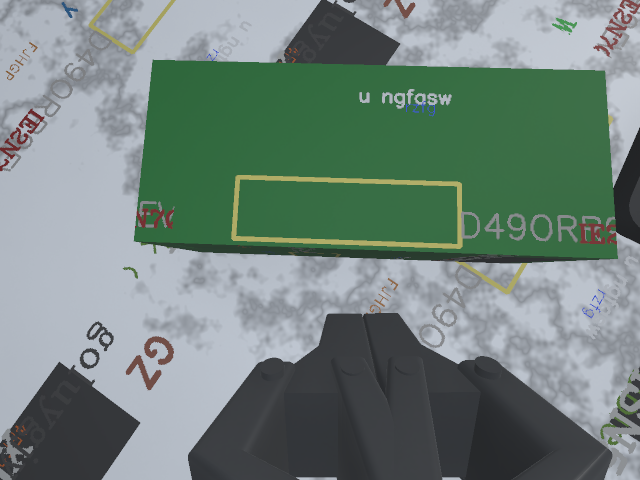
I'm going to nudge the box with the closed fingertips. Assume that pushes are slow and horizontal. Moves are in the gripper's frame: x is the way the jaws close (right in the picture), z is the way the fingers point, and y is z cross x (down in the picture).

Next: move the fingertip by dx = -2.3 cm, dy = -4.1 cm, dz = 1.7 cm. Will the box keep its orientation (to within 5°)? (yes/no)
no
